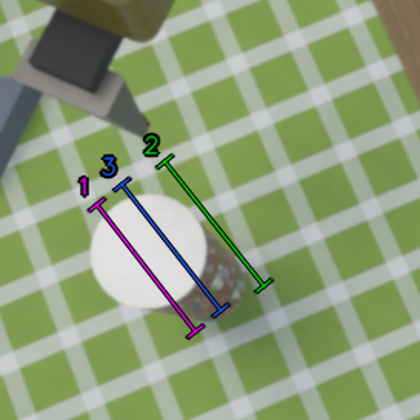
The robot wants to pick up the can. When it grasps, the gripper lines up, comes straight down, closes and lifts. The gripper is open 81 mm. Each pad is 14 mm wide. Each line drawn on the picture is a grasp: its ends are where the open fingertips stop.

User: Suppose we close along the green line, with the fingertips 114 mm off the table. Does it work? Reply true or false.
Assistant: false
